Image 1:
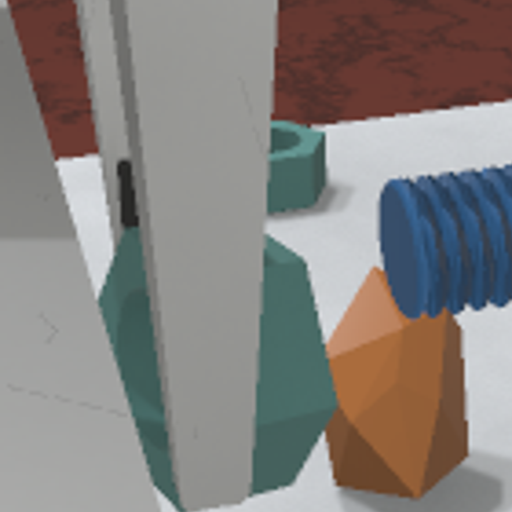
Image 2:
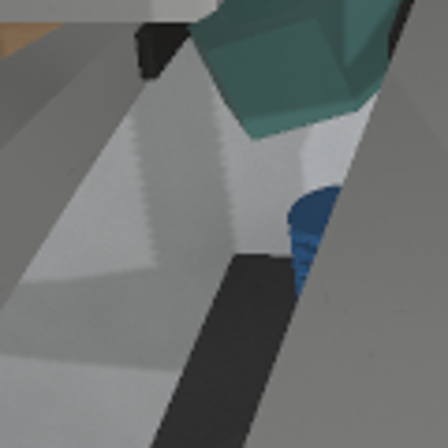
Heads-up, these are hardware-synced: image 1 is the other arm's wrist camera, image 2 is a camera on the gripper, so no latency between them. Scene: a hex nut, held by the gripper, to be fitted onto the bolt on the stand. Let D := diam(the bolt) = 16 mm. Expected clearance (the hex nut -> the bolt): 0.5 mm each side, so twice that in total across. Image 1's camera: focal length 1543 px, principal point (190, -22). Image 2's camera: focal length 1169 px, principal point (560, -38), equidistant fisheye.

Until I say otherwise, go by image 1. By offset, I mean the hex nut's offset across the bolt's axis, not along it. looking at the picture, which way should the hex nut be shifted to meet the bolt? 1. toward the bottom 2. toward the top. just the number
2
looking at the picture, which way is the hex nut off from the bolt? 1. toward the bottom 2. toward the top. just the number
1
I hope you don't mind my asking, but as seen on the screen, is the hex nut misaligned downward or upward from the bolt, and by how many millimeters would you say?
Downward, 8.1 mm
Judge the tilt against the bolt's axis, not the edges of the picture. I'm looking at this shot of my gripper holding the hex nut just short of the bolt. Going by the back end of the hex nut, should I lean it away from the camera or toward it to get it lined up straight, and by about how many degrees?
Away from the camera, 19°
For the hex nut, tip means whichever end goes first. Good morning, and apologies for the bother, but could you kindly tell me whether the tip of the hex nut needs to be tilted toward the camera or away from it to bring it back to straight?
Toward
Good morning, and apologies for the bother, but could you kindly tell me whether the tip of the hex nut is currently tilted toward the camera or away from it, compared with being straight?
Away
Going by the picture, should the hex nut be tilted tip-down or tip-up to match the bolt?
tip-down
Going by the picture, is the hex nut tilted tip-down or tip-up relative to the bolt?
tip-up
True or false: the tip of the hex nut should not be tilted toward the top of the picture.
True
